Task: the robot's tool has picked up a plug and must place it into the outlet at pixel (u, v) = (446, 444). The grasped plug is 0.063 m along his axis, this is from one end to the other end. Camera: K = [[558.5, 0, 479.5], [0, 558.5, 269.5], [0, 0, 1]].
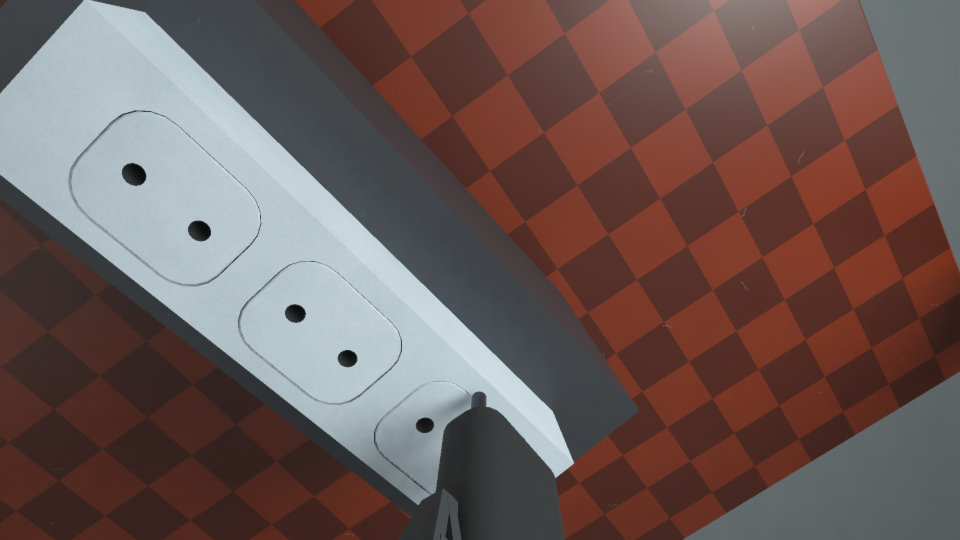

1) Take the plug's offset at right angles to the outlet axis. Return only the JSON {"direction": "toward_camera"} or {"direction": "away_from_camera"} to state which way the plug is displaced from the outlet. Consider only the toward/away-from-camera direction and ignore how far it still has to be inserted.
{"direction": "toward_camera"}
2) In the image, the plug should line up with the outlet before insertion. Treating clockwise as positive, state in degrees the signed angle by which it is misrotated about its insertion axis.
+3°
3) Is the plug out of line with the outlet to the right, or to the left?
right
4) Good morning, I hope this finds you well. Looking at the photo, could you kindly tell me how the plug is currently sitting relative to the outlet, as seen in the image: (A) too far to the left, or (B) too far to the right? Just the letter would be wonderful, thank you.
B
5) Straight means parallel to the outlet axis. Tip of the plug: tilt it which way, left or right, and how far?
7° to the left
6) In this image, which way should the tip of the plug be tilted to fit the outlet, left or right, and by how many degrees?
Left, 7 degrees
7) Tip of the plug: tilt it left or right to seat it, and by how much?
Left by 7°
